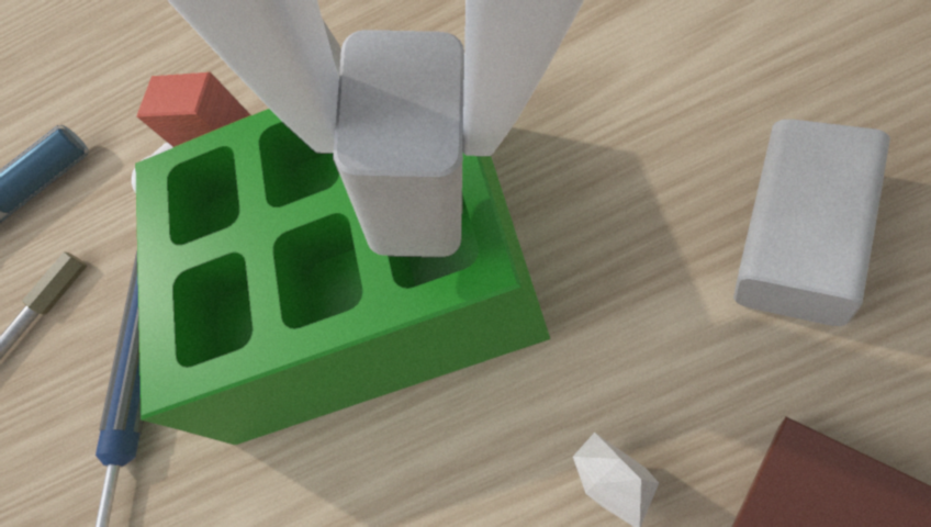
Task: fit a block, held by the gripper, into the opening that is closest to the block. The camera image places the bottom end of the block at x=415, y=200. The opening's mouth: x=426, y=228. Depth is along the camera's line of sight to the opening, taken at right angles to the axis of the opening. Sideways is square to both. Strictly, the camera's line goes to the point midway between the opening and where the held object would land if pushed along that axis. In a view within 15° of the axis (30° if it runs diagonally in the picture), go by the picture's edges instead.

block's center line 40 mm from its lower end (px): x=403, y=117
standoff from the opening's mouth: 12.0 mm
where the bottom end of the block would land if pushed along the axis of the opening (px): x=432, y=223

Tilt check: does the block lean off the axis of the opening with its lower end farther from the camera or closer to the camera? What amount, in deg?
farther, 16 degrees

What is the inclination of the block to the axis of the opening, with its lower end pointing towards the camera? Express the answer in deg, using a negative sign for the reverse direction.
-16

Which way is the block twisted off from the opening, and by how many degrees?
Clockwise, 16°

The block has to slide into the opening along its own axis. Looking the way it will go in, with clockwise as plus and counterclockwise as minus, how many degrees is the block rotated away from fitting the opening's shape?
+16°

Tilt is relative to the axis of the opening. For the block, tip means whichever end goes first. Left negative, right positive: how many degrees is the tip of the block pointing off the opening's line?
-10°

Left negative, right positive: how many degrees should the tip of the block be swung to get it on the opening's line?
10°
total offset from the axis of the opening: 2.0 mm
